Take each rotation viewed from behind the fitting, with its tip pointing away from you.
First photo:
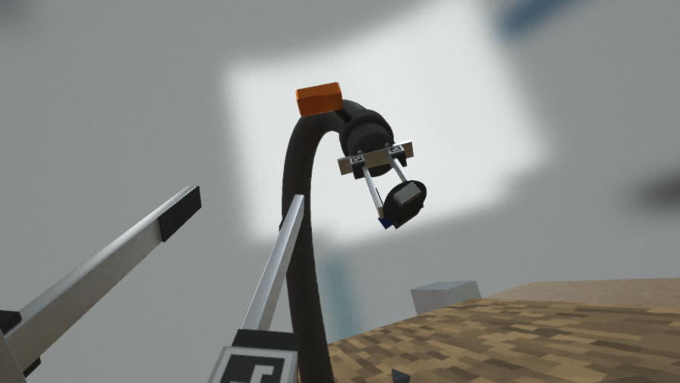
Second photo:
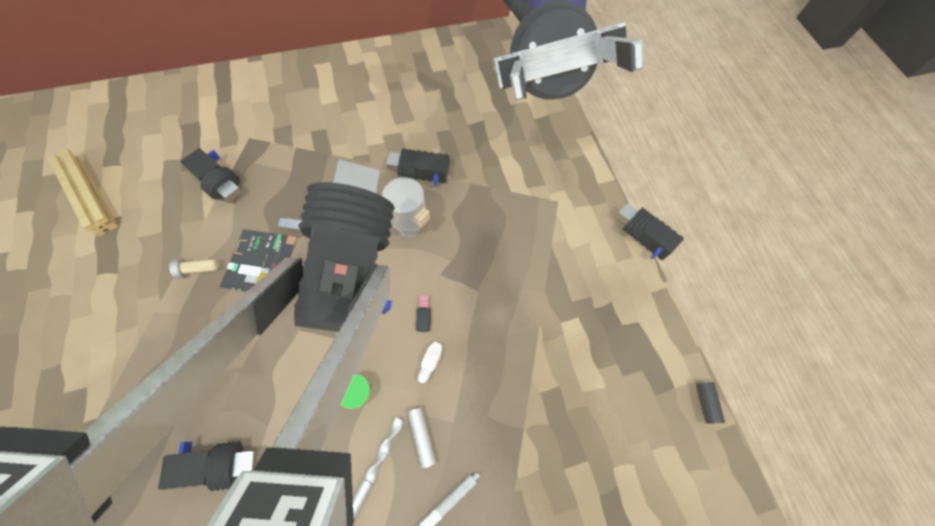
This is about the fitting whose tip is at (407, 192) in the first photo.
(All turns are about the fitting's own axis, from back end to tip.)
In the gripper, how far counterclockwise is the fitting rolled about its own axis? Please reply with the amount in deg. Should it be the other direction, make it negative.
-21
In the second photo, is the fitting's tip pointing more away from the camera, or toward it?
Away
